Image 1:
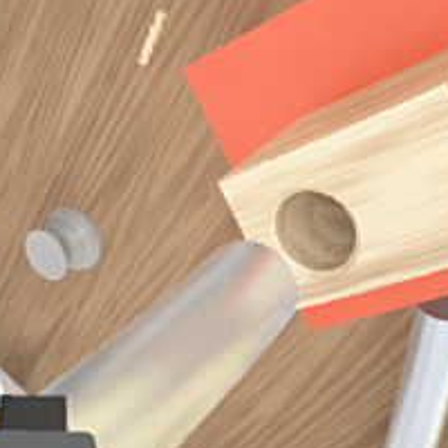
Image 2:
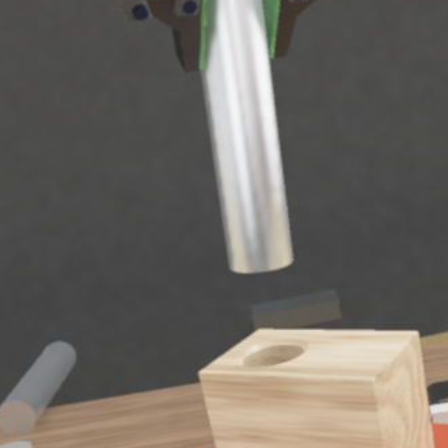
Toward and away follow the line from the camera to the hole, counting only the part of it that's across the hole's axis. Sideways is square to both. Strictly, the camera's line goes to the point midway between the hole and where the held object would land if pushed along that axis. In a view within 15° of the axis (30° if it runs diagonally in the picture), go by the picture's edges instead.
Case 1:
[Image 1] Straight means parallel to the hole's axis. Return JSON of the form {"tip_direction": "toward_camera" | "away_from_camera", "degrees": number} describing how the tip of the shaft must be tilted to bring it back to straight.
{"tip_direction": "toward_camera", "degrees": 4}
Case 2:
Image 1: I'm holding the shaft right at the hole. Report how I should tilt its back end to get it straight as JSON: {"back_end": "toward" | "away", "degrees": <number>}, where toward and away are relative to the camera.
{"back_end": "away", "degrees": 4}
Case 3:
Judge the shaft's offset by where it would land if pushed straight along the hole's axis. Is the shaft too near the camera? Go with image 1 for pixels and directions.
Yes
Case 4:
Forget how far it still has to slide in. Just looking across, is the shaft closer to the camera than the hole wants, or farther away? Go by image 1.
closer
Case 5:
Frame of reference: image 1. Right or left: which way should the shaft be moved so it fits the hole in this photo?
right
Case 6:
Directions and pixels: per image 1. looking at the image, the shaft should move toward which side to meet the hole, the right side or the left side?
the right side
